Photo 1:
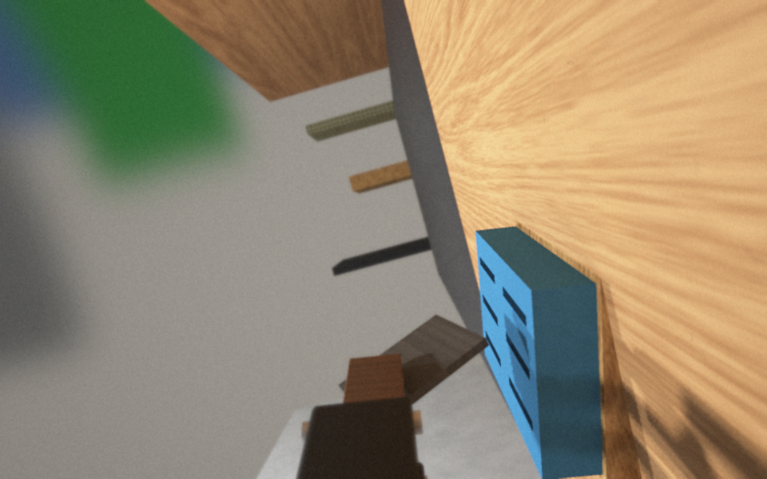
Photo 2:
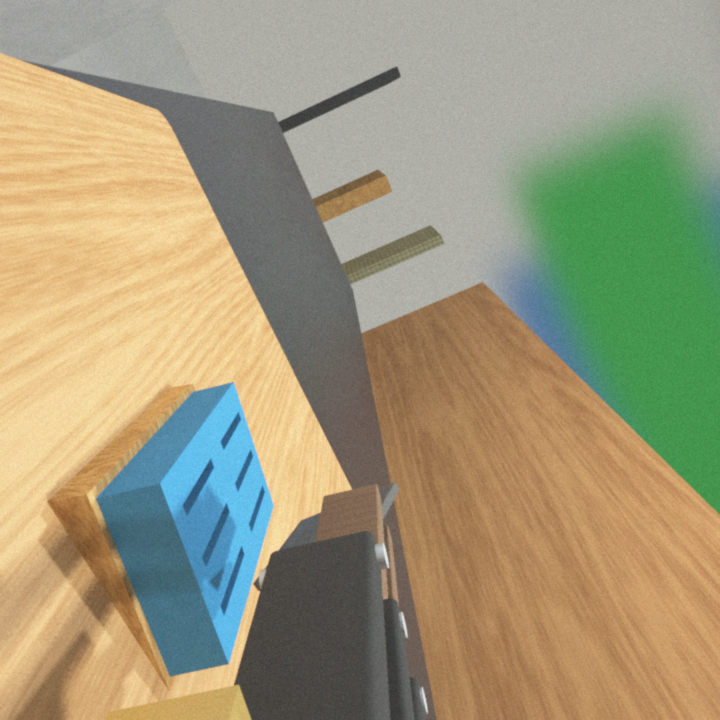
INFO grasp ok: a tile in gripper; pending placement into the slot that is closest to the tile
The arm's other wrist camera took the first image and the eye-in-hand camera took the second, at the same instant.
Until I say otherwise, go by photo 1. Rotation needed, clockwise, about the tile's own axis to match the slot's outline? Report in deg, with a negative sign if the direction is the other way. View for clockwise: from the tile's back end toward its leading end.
-2
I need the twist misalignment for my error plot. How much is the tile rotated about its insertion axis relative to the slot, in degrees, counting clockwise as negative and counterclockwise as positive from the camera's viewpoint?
-2°
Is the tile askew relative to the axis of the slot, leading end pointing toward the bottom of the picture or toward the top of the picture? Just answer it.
up
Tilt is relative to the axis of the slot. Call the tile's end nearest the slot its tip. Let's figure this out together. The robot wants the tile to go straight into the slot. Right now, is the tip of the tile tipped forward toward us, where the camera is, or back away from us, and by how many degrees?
Back away from us, 16 degrees.
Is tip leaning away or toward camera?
away
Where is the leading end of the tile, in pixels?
(460, 328)
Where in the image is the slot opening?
(513, 304)
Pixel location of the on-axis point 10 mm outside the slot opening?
(483, 308)
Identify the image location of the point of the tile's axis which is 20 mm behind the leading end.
(413, 363)
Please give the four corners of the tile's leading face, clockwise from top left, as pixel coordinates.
(436, 314), (485, 337), (489, 345), (439, 320)
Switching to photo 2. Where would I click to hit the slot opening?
(233, 578)
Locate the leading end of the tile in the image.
(280, 553)
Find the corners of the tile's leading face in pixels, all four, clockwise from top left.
(300, 520), (305, 527), (258, 591), (252, 584)
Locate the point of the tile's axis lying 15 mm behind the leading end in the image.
(313, 541)
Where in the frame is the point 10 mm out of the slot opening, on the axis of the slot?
(262, 571)
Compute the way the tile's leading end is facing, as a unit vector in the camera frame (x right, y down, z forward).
[-0.74, 0.43, 0.52]
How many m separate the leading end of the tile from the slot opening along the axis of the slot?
0.018 m
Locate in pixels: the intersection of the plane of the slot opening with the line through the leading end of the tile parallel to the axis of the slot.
(227, 565)
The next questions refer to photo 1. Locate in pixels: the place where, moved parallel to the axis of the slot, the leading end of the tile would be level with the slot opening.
(515, 322)
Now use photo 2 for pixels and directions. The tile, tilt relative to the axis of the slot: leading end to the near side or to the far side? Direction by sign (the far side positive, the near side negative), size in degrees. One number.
32
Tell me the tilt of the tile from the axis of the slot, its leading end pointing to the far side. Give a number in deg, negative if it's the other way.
32
